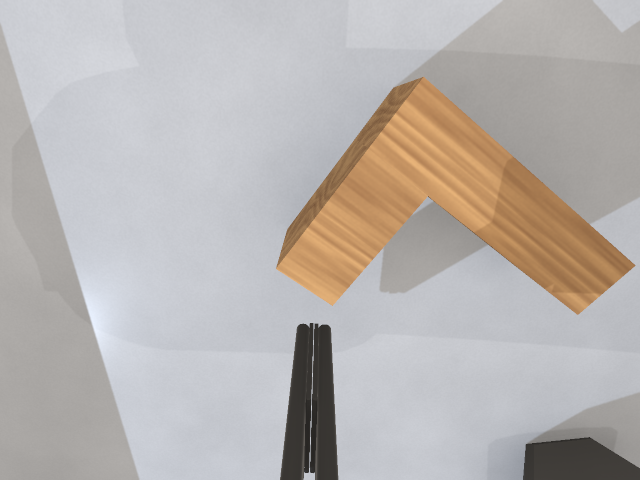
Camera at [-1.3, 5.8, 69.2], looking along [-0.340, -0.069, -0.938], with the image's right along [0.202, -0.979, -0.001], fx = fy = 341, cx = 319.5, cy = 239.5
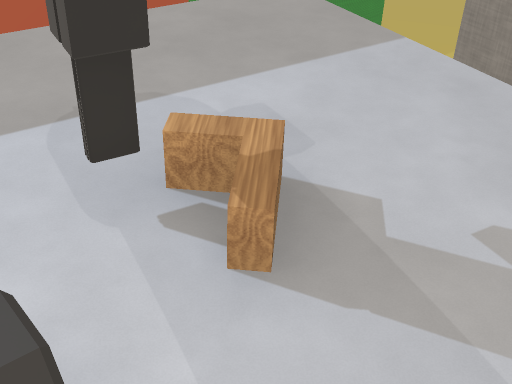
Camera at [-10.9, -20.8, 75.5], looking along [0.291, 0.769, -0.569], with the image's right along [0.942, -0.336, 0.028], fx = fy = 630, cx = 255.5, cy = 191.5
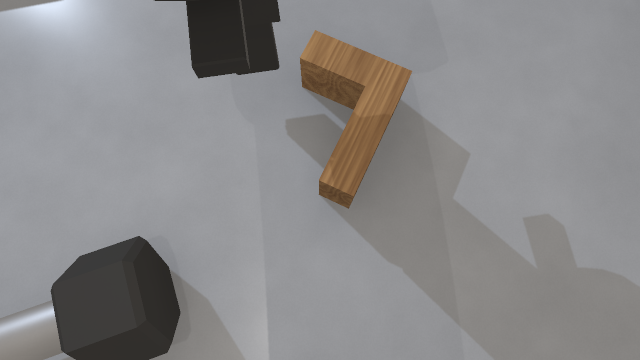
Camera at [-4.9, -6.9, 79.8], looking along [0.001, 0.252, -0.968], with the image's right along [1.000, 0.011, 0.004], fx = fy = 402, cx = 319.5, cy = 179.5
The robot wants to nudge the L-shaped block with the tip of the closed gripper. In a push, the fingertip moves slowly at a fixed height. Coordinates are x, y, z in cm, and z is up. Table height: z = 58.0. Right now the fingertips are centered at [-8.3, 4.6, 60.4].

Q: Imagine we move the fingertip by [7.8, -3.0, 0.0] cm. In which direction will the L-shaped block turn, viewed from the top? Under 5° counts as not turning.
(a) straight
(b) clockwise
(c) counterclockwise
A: b

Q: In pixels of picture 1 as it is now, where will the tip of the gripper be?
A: [499, 115]

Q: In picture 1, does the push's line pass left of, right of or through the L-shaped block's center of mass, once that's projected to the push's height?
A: Left of it
